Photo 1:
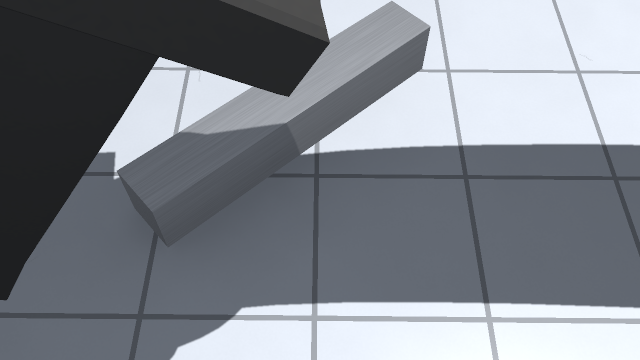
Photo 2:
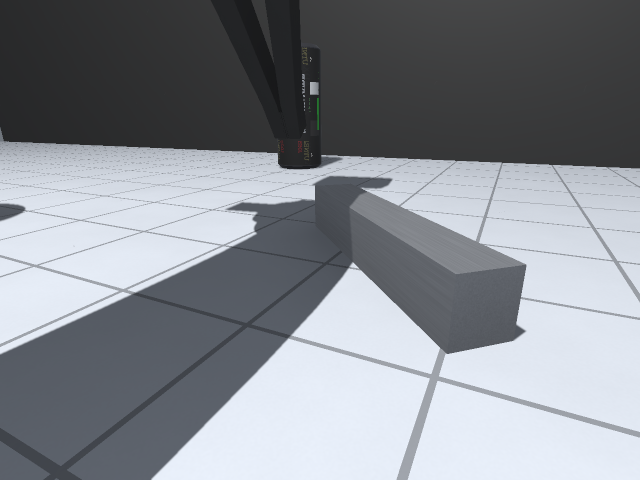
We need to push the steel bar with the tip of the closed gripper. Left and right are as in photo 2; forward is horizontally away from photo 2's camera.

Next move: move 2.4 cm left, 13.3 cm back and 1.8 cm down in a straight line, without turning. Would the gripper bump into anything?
No.
